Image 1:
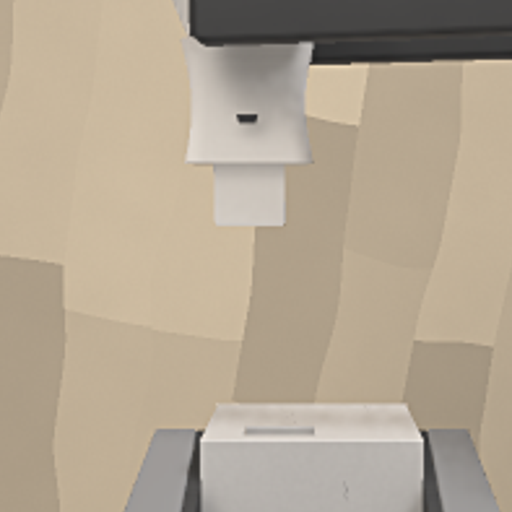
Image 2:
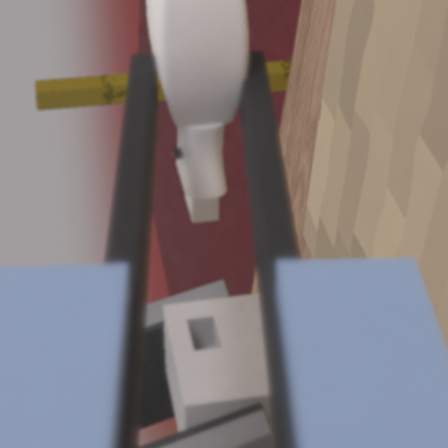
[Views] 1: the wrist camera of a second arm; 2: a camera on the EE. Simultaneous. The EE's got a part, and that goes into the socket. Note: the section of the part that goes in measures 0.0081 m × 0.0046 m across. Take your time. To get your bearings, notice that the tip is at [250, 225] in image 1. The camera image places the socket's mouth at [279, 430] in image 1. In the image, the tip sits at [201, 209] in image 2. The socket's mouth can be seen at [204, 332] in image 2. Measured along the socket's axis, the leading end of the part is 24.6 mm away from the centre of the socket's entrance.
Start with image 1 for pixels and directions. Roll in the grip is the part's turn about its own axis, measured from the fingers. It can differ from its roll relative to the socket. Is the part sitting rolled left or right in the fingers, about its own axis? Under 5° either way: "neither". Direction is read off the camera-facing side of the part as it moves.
Right
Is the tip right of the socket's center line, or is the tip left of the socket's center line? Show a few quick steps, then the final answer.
Tip at [250, 225], socket at [279, 430]
Gap along the axis ≈ 24.6 mm
Pushed straight in, it lands at [254, 429]
Its miss has a component of 25.3 px left
Scale that way ≈ 7.99 px/mm
Offset = 25.3 / 7.99 = 3.2 mm
Final answer: Left
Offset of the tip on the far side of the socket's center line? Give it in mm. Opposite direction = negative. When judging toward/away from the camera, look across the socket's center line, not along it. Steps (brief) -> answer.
Image 1: tip at [250, 225], socket at [279, 430]
Image 2: tip at [201, 209], socket at [204, 332]
Let g be the gap along the axis, d the offset away from image 1's camera, and s the offset to the right in image 1
s ≈ -3.2 mm
In image 1 it looks 24.3 mm out along the axis: 0.98 g + 0.2 d = 24.3
In image 2 it looks 0.0 mm across the axis (right is positive): 0.98 d + 0.2 s = 0.0
Solving: g = 24.7 mm, d = 0.7 mm
Final answer: 0.7
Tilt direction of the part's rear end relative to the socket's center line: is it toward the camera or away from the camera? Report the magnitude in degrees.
Toward, 1°
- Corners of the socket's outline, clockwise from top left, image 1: [246, 426], [313, 426], [314, 434], [243, 434]
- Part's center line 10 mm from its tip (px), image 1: [249, 136]
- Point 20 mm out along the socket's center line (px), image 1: [277, 265]
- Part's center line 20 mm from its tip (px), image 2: [198, 107]
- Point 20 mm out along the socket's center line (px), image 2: [202, 241]
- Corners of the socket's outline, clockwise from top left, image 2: [187, 319], [213, 315], [222, 346], [194, 350]
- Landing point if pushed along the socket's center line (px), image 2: [204, 321]
